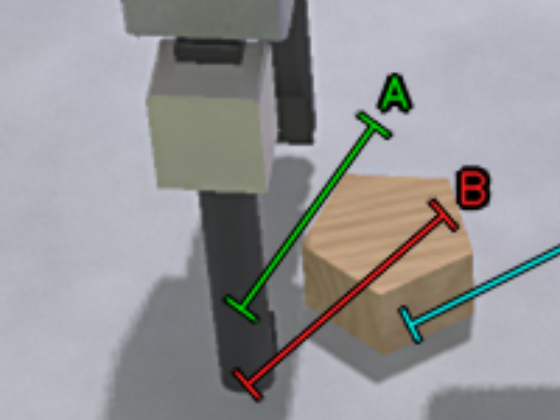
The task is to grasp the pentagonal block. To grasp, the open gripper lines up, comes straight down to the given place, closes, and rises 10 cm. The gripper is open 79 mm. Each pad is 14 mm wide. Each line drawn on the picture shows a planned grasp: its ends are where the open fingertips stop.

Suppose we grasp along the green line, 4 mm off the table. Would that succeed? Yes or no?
No
